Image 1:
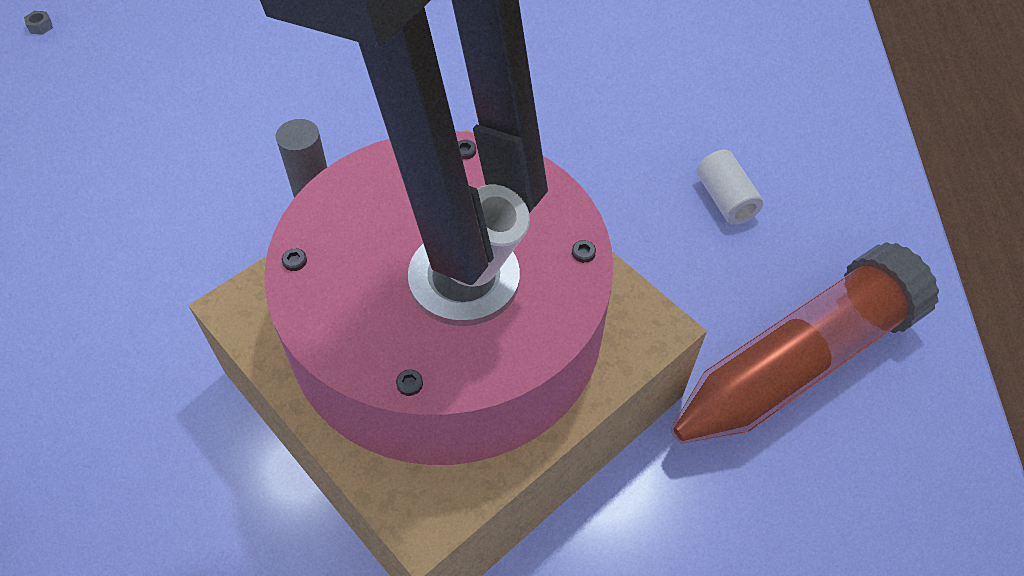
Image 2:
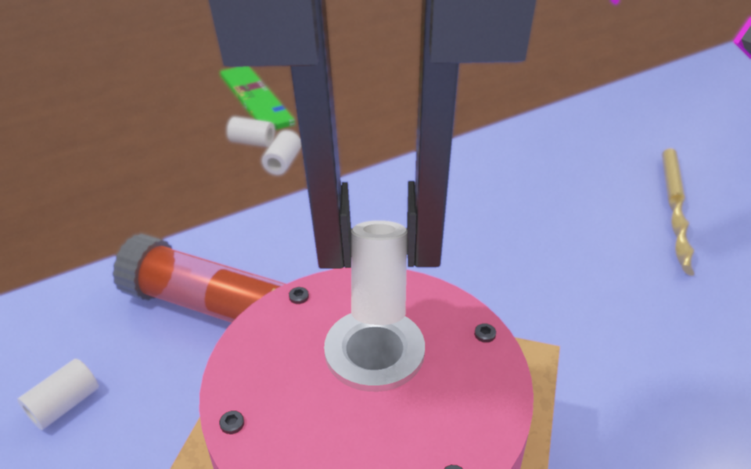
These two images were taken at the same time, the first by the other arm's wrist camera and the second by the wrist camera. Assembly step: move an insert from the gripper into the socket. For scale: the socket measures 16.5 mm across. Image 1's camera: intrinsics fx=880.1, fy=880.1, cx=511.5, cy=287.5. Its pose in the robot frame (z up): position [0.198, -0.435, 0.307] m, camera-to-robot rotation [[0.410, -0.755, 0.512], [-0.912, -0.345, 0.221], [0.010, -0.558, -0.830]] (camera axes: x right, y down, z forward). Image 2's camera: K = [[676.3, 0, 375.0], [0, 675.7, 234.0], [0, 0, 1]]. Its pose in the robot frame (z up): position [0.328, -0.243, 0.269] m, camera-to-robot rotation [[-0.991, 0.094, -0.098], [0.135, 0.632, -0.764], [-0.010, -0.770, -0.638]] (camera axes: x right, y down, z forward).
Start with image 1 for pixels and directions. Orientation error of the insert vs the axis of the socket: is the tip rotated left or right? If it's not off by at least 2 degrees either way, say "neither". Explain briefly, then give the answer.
Tip at [469, 257]
20 mm back along its center line: [491, 223]
If it were straight, that would be at [467, 206]
The difference has a component of 23.5 px right
At about 4.39 px/mm, that's 23.5 / 4.39 = 5.4 mm
Its top leans asin(5.4 / 20) = 16° that way, so its tip points left
=> left
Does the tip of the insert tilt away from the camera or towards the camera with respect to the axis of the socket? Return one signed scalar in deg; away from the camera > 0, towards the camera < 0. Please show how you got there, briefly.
Tip at [469, 257]
20 mm back along its center line: [491, 223]
If it were straight, that would be at [467, 206]
The difference has a component of 15.0 px towards the camera
At about 3.44 px/mm, that's 15.0 / 3.44 = 4.4 mm
Its top leans asin(4.4 / 20) = 13° that way, so its tip points away from the camera
=> +13
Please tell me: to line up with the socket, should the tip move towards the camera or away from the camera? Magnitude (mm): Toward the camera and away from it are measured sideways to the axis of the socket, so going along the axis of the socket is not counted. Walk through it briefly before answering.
Image 1: tip at [469, 257], socket at [463, 272]
Image 2: tip at [378, 312], socket at [374, 344]
Let g be the gap along the axis, d the offset away from image 1's camera, and s the offset to the right in image 1
s ≈ 1.7 mm
In image 1 it looks 3.6 mm out along the axis: 0.57 g + 0.82 d - 0.01 s = 3.6
In image 2 it looks 8.9 mm out along the axis: 0.66 g - 0.44 d + 0.61 s = 8.9
Solving: g = 10.2 mm, d = -2.6 mm
=> 2.6 mm away
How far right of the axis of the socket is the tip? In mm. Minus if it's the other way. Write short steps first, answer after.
Tip at [469, 257], socket at [463, 272]
Gap along the axis ≈ 10.2 mm
Pushed straight in, it lands at [470, 280]
Its miss has a component of 6.6 px right
Scale that way ≈ 3.88 px/mm
Offset = 6.6 / 3.88 = 1.7 mm
=> +1.7
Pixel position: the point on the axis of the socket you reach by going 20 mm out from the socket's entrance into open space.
[460, 224]
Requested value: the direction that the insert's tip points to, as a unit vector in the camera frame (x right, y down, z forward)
[-0.29, 0.36, 0.89]
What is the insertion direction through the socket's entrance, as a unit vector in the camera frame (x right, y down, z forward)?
[-0.01, 0.56, 0.83]
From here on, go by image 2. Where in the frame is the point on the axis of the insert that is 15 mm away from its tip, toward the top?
[378, 263]
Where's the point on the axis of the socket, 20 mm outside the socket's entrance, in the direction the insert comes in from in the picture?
[373, 295]
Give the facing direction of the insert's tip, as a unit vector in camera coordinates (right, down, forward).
[-0.01, 0.94, 0.33]
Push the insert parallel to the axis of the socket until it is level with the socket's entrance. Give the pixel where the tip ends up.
[378, 337]
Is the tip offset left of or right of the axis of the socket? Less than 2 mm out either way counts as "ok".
ok
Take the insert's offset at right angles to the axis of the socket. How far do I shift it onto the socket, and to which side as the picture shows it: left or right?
1.2 mm to the left
